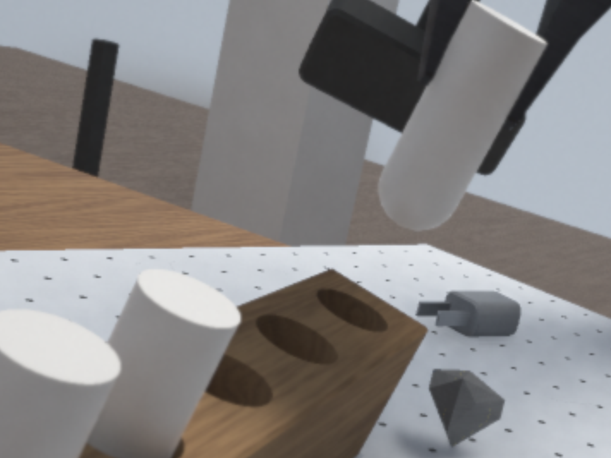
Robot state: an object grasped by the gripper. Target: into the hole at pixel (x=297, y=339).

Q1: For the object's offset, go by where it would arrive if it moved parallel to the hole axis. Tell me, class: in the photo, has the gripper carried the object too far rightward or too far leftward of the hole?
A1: It has carried it too far rightward.

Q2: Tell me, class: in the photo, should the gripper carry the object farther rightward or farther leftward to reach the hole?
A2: It should carry it farther leftward.

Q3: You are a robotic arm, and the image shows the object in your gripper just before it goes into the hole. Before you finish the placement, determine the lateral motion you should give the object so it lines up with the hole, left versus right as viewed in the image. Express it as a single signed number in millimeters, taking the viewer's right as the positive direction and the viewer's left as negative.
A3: -9 mm

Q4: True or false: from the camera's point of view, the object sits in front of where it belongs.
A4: True

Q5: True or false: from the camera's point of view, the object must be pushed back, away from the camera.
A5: True
